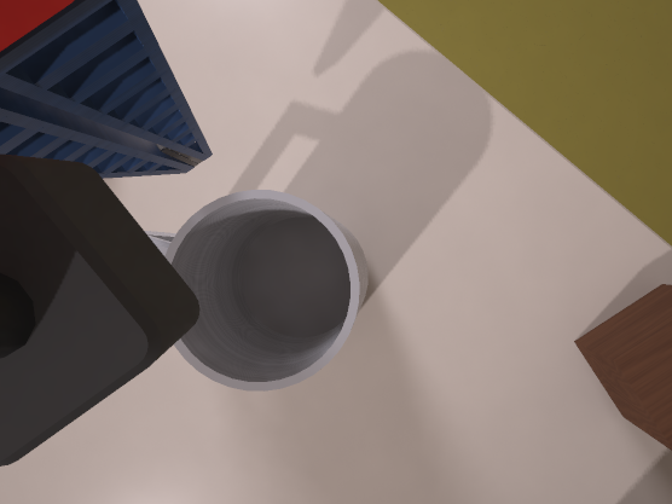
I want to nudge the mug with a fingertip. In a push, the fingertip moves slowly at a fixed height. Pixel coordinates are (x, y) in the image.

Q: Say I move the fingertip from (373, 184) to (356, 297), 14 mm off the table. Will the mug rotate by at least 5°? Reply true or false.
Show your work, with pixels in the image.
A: In the image, it goes mostly down.
The center of mass is at (276, 277). Projected to the push's height, it's at (288, 274).
The push's line passes right of the center of mass.
Pushing down, right of the center of mass, turns it clockwise.
Answer: true
